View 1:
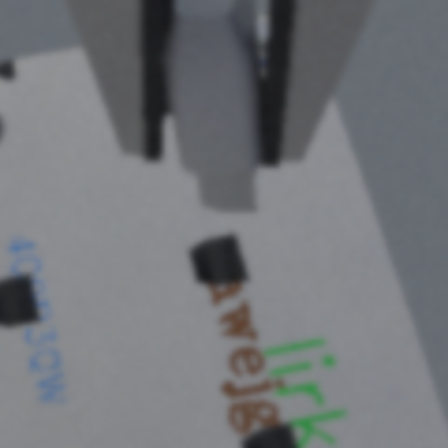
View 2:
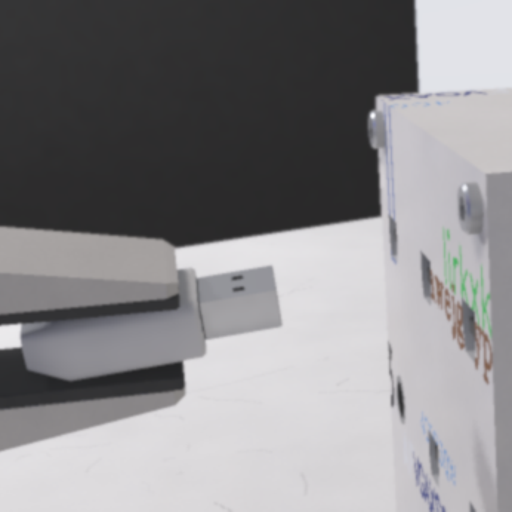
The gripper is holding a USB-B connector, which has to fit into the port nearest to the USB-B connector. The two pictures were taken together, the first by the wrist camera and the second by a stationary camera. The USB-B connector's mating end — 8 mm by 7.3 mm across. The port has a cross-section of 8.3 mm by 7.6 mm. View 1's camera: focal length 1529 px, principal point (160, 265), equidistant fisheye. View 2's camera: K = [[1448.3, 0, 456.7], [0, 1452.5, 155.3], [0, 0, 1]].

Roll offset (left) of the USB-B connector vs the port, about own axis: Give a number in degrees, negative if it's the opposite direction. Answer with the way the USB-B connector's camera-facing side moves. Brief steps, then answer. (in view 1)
Across its tip, its midline runs from (201, 189) to (257, 188)
Matched to the port, that would run from (202, 195) to (257, 182)
So it's rolled about 15° left
=> 15

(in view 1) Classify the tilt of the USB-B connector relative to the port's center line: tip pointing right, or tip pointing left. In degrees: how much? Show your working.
Tip at (229, 188)
30 mm back along its center line: (210, 38)
If it were straight, that would be at (237, 42)
The difference has a component of 27.3 px left
At about 8.77 px/mm, that's 27.3 / 8.77 = 3.1 mm
Its rear end leans asin(3.1 / 30) = 6° that way, so its tip points right
=> 6 degrees right

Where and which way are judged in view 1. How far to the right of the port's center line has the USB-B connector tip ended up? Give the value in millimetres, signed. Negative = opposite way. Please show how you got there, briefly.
Tip at (229, 188), port at (217, 261)
Gap along the axis ≈ 24.2 mm
Pushed straight in, it lands at (224, 282)
Its miss has a component of 8.0 px right
Scale that way ≈ 6.94 px/mm
Offset = 8.0 / 6.94 = 1.2 mm
=> 1.2

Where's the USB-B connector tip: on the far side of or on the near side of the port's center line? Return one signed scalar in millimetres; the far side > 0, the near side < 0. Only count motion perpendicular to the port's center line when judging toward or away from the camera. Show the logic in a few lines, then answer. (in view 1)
View 1: tip at (229, 188), port at (217, 261)
View 2: tip at (278, 297), port at (426, 278)
Let g be the gap along the axis, d the offset away from view 1's camera, and s the offset to the right in view 1
s ≈ 1.1 mm
In view 1 it looks 9.5 mm out along the axis: 0.52 g + 0.86 d = 9.5
In view 2 it looks 23.2 mm out along the axis: 0.98 g + 0.15 d - 0.09 s = 23.2
Solving: g = 24.3 mm, d = -3.7 mm
=> -3.7
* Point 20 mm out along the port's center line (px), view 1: (221, 184)
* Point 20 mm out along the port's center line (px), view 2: (302, 290)
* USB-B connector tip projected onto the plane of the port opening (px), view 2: (430, 283)

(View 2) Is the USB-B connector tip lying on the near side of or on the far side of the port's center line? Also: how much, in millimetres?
3.6 mm to the near side

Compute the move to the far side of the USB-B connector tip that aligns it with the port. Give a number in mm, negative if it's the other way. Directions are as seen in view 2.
3.6
